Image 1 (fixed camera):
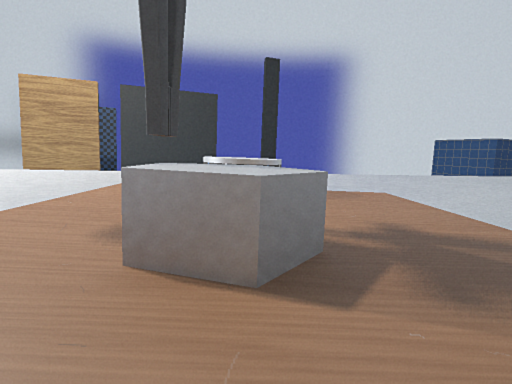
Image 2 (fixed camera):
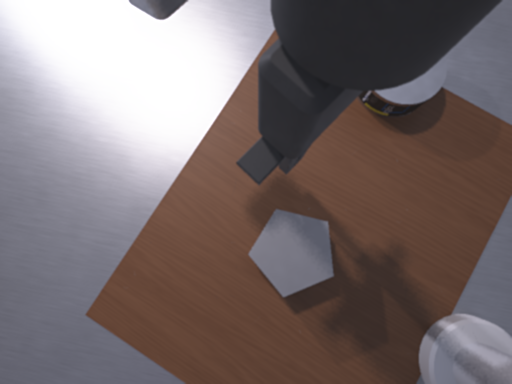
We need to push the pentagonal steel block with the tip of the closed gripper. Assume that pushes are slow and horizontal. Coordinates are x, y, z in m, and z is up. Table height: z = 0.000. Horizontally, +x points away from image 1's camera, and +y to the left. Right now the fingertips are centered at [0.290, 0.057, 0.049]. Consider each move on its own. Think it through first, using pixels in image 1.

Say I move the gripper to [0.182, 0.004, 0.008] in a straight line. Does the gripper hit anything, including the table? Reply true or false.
Path of the gripper's tip: [162, 135] to [236, 267]
Height above the table: 0.049 m to 0.008 m
After 0.046 m, a finger hits the pentagonal steel block at [187, 163].
Answer: true

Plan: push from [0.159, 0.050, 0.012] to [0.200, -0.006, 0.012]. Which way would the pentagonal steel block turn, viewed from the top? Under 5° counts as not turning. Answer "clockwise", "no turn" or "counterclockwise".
Center of mass: [226, 208]
Path: [22, 275] to [267, 236]
Looking along the push, its line passes 0.030 m right of the center of mass.
Pushing on the right turns it counterclockwise.
Answer: counterclockwise

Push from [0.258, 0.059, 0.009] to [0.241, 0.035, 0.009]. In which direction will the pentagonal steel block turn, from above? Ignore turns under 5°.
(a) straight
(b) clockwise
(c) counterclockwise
Center of mass: [226, 208]
Path: [141, 209] to [177, 217]
Looking along the push, its line passes 0.001 m right of the center of mass.
That leaves almost no lever to turn it.
Answer: a

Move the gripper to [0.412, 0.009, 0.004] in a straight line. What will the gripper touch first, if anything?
Path of the gripper's tip: [162, 135] to [245, 189]
Height above the table: 0.049 m to 0.004 m
After 0.110 m, a finger hits the can at [234, 158].
Answer: The can

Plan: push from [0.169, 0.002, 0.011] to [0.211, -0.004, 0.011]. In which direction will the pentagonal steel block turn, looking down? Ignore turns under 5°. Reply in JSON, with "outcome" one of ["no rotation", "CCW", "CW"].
Center of mass: [226, 208]
Path: [241, 272] to [261, 232]
Looking along the push, its line passes 0.017 m right of the center of mass.
Pushing on the right turns it counterclockwise.
Answer: {"outcome": "CCW"}

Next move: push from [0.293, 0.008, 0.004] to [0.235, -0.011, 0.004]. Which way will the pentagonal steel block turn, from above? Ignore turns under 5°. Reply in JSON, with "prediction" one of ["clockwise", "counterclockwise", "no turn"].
Center of mass: [226, 208]
Path: [239, 210] to [274, 234]
Looking along the push, its line passes 0.024 m left of the center of mass.
Pushing on the left turns it clockwise.
Answer: {"prediction": "clockwise"}

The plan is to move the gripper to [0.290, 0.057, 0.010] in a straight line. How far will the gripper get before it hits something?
Path of the gripper's tip: [162, 135] to [162, 199]
Height above the table: 0.049 m to 0.010 m
Nothing is in the way.
Answer: All the way

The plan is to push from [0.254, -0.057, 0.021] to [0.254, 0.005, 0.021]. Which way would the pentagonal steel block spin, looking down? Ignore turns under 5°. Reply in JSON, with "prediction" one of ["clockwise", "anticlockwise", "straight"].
Center of mass: [226, 208]
Path: [364, 197] to [242, 192]
Looking along the push, its line passes 0.029 m right of the center of mass.
Pushing on the right turns it counterclockwise.
Answer: {"prediction": "anticlockwise"}
